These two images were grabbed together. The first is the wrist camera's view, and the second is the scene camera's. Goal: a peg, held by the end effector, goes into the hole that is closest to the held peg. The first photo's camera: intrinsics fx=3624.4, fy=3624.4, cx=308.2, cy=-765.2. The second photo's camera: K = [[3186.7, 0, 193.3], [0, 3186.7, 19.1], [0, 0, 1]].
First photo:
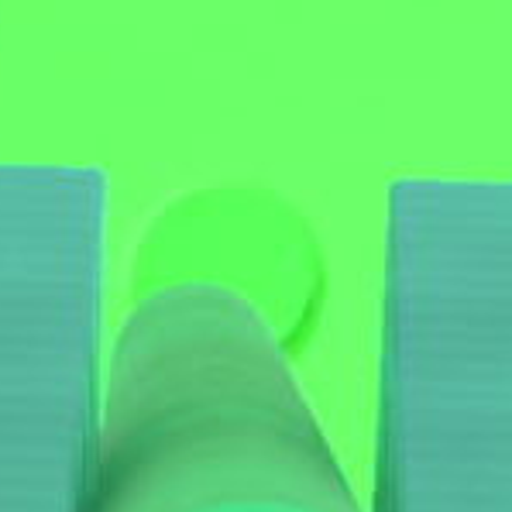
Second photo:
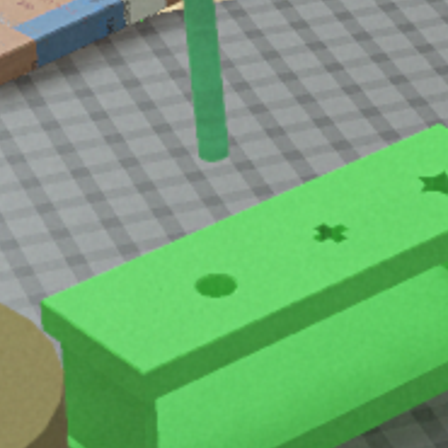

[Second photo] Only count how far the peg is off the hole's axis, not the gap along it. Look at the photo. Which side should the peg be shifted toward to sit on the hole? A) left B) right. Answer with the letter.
A
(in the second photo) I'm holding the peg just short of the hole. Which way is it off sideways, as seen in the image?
Right.
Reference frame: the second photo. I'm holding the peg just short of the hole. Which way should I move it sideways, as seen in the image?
Left.
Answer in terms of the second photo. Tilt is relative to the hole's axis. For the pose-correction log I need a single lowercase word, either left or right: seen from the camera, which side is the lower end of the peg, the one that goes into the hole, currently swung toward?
right
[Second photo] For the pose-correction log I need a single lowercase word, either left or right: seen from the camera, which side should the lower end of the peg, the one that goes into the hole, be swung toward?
left
